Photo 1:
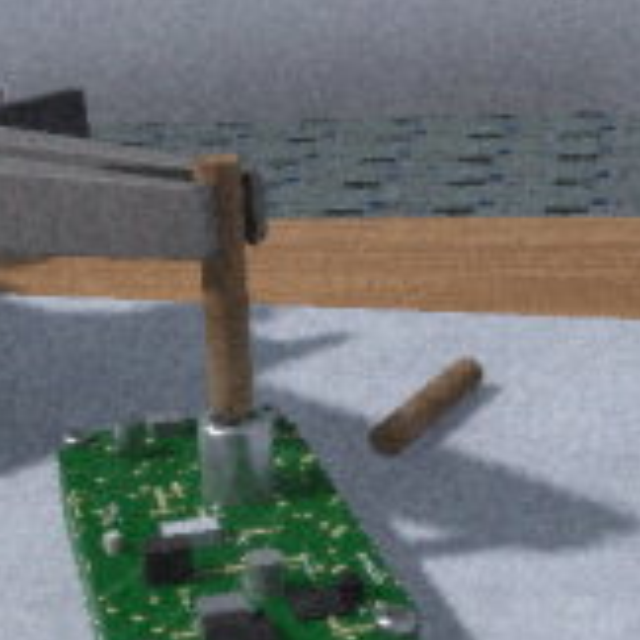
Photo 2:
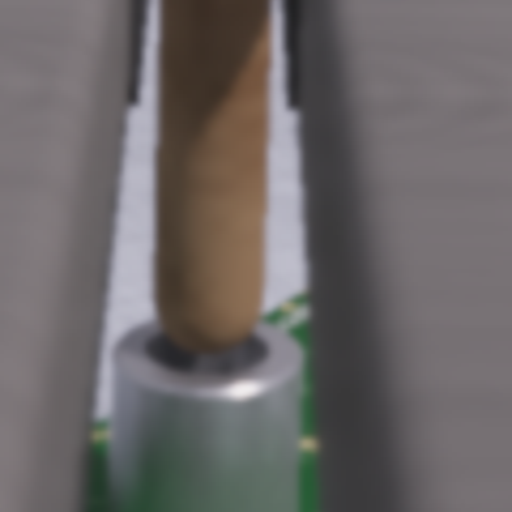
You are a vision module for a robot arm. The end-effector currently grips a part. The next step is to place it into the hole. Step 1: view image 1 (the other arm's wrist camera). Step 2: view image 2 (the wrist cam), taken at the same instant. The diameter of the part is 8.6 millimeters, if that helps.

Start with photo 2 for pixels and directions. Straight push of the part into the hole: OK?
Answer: Yes. It's lined up and straight, so push it straight in.
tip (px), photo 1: [233, 416]
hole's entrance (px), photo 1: [233, 417]
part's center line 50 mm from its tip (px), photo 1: [217, 164]
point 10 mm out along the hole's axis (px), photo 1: [230, 369]
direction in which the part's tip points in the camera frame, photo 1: [0.08, 0.90, 0.42]
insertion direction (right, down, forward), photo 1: [0.08, 0.90, 0.42]
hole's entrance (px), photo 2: [207, 349]
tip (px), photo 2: [207, 347]
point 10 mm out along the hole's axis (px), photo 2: [210, 223]
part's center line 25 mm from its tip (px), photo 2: [215, 29]
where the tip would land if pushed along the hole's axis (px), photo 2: [207, 349]
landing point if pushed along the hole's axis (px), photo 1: [233, 417]
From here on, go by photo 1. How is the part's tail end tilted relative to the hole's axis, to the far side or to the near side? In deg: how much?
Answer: 0°
